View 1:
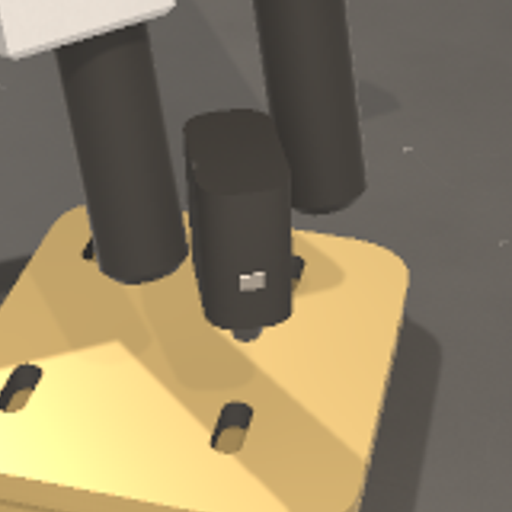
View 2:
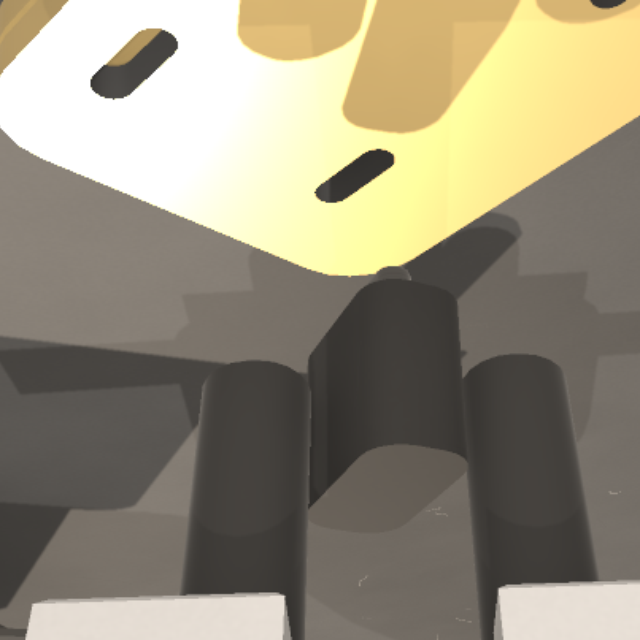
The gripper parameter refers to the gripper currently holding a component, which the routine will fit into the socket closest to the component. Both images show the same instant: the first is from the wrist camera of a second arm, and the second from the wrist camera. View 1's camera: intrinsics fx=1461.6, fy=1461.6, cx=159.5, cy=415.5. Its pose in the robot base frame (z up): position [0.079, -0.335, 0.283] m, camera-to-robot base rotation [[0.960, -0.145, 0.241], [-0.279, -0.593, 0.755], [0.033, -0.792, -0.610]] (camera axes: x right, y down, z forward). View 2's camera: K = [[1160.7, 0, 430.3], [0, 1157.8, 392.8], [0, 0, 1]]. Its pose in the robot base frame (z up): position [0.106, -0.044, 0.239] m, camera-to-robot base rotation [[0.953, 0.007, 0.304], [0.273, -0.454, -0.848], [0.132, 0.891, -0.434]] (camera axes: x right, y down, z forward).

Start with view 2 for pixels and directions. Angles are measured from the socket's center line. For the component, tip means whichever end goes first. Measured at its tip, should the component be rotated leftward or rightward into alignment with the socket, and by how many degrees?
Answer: Leftward, 5°
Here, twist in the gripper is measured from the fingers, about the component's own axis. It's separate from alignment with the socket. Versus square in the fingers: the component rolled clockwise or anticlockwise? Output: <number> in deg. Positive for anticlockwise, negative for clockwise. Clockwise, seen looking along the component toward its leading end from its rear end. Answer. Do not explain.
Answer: -25
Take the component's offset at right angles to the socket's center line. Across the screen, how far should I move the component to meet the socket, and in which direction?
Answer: 1 mm to the left
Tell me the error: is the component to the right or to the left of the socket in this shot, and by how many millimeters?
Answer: To the right, 1 millimeter
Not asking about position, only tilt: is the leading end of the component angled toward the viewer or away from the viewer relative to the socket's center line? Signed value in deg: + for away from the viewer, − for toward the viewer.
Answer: +3
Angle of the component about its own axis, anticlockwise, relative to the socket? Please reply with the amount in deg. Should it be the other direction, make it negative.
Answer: +20
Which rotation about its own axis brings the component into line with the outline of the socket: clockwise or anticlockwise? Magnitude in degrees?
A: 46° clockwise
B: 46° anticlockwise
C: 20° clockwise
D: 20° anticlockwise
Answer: C
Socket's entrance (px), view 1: (231, 427)
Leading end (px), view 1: (242, 318)
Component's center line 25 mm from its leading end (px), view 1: (236, 168)
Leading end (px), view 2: (379, 292)
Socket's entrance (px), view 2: (354, 176)
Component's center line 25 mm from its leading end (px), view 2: (383, 469)
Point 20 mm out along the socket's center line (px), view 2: (370, 303)
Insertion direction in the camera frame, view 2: [-0.13, -0.89, 0.43]
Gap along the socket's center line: 19 mm
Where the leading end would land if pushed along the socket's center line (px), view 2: (363, 170)
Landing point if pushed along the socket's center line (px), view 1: (234, 420)
